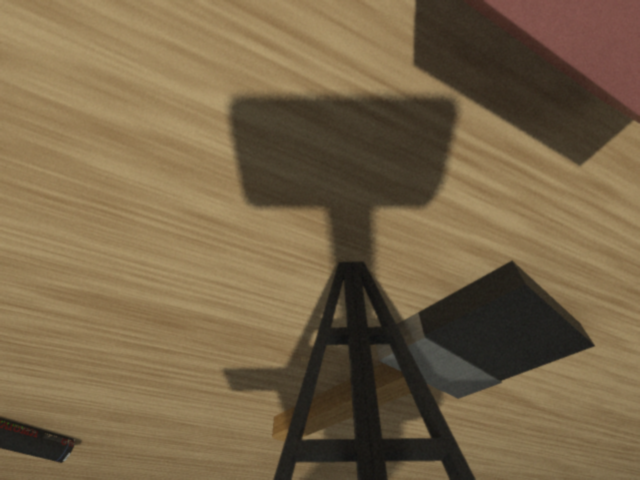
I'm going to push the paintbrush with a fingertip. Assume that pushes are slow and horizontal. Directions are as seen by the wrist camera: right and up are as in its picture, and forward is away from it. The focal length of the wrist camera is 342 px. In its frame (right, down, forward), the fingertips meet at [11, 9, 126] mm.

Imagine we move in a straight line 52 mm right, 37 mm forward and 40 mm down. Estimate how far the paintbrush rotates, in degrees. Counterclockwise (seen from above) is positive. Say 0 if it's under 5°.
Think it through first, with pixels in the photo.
The push goes from [351, 265] to [453, 342].
In the photo, it goes mostly right.
The center of mass is at [421, 367].
The push's line passes above the center of mass.
Pushing right, above the center of mass, turns it clockwise.
Answer: -13

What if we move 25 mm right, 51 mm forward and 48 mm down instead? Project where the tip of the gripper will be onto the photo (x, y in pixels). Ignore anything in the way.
[390, 350]

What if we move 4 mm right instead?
[362, 265]

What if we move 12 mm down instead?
[351, 297]

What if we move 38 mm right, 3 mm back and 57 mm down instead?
[456, 425]

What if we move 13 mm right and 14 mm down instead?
[387, 304]
